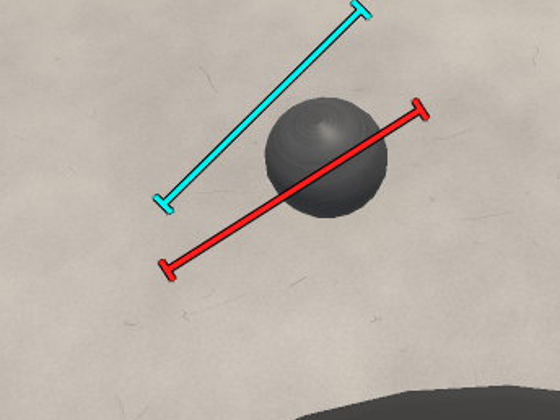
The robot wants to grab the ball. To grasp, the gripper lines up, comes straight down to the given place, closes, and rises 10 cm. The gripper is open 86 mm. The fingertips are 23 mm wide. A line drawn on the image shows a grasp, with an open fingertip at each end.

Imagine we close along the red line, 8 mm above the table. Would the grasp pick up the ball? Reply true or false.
true
